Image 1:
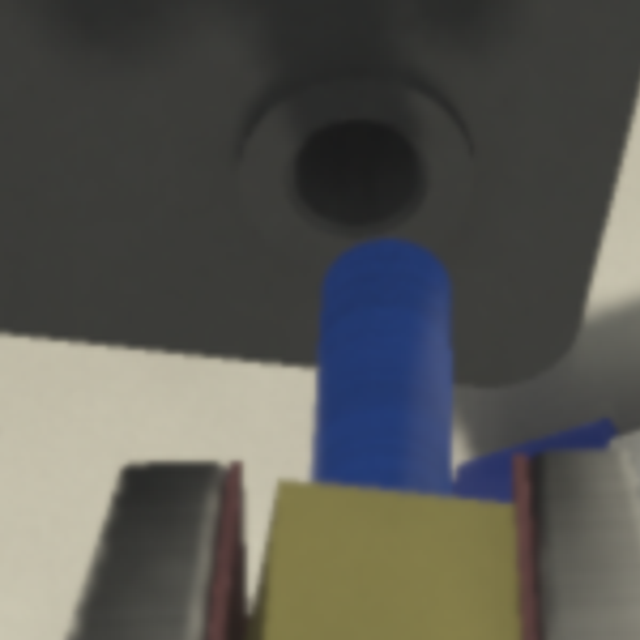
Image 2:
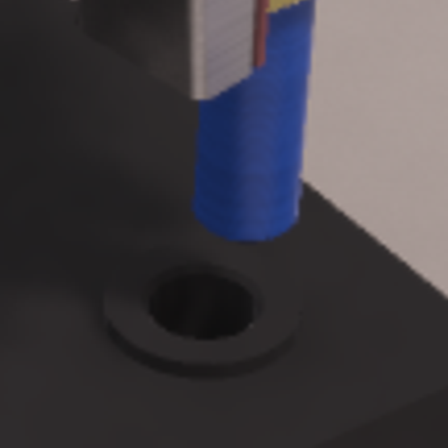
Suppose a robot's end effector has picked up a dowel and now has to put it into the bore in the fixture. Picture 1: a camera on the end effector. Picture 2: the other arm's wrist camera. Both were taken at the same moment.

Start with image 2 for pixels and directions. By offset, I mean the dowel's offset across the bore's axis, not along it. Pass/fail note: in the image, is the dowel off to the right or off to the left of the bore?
Off to the right
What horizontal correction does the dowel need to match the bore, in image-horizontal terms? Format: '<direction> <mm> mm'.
left 3 mm
